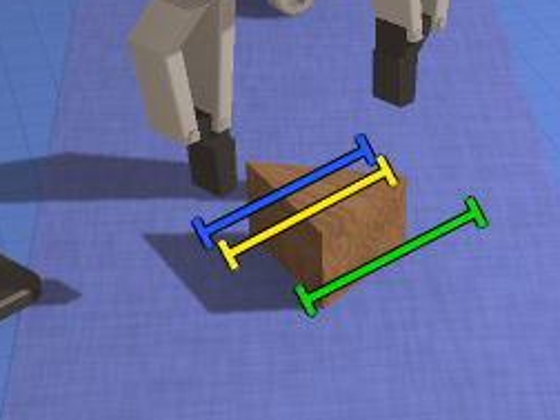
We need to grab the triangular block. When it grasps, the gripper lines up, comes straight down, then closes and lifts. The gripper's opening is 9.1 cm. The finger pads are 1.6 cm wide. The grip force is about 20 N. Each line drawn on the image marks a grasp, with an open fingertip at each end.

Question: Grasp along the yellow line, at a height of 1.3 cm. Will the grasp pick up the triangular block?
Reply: Yes.
